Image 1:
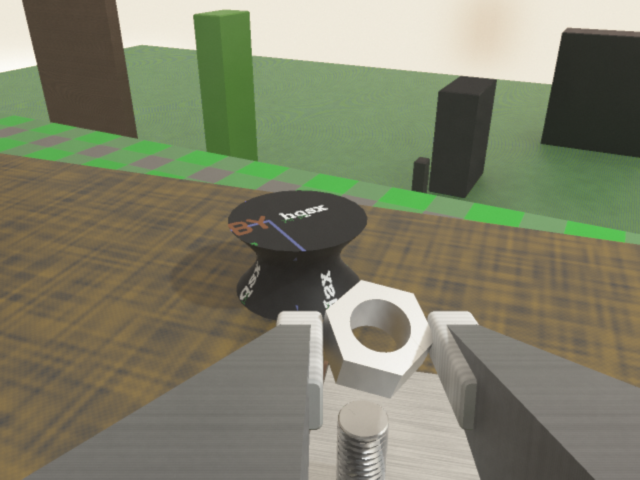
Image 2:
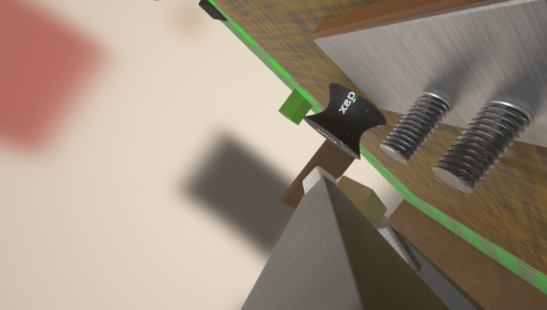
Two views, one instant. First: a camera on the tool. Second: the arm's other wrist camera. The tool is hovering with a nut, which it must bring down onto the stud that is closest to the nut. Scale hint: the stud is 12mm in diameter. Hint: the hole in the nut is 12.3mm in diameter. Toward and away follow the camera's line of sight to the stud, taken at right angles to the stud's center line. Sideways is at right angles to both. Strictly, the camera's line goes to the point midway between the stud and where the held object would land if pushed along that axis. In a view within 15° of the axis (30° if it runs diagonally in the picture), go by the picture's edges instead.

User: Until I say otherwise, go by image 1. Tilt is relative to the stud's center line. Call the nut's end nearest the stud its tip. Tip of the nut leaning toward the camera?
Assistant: No
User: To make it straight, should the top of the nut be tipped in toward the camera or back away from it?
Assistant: It should be tipped 20 degrees back away from the camera.
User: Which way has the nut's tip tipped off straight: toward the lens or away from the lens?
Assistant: Away from the lens, by 20°.
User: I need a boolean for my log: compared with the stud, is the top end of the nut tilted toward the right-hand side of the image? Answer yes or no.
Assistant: yes
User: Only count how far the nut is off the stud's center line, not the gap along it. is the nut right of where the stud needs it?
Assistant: yes
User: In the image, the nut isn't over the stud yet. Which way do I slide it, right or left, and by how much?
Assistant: Left, 0.7 mm
